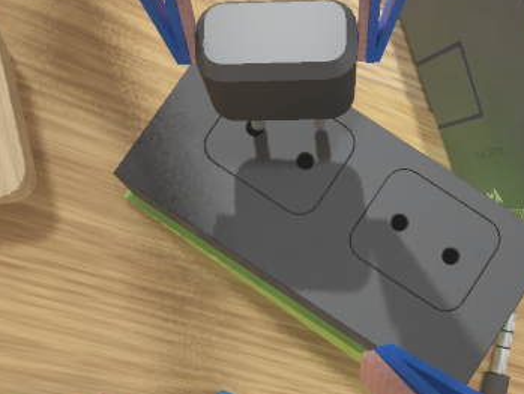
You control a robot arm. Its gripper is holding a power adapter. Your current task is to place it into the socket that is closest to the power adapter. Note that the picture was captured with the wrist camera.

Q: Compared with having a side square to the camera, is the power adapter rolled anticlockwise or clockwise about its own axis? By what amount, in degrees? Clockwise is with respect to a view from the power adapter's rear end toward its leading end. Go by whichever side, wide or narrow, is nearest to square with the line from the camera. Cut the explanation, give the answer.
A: clockwise, 8.5°

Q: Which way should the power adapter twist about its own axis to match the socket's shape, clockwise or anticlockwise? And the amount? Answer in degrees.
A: clockwise, 33.9°

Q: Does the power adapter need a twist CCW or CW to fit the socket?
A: It needs a 33.9° twist CW.

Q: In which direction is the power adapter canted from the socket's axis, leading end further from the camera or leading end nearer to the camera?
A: nearer

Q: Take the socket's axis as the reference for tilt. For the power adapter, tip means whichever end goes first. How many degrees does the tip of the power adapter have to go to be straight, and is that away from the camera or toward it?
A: 5.0°, away from the camera

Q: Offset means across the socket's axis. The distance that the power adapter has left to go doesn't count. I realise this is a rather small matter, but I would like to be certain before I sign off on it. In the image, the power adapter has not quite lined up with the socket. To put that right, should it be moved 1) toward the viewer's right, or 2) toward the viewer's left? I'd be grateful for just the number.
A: 2

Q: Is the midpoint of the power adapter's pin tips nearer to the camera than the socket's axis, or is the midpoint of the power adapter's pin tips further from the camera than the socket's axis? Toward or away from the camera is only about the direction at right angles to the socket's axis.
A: further

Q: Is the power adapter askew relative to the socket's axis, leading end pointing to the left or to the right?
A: right

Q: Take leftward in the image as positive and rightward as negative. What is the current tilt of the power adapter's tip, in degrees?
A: -2.9°
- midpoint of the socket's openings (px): (279, 144)
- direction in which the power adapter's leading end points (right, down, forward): [0.03, 0.16, 0.99]
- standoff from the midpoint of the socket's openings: 0.21 cm
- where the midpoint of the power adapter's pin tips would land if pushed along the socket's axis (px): (289, 126)
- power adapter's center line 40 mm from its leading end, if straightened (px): (285, 52)
